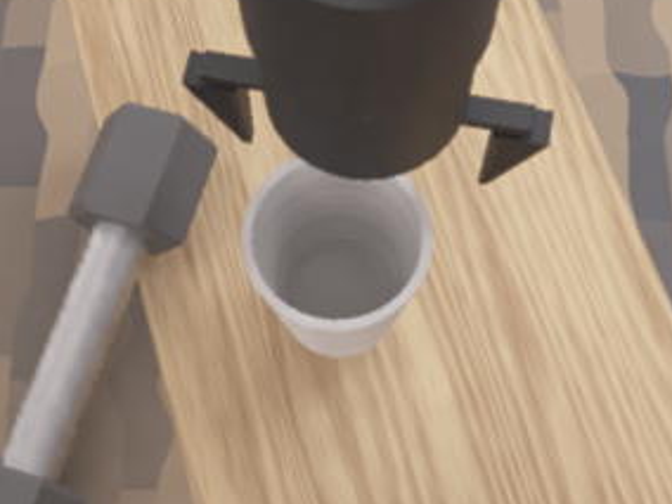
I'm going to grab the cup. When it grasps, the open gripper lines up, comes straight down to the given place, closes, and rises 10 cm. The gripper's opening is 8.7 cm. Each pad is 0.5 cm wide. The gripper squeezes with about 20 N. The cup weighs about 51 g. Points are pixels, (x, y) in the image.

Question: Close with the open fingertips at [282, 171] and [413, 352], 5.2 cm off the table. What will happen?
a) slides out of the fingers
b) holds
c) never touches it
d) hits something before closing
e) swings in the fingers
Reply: b
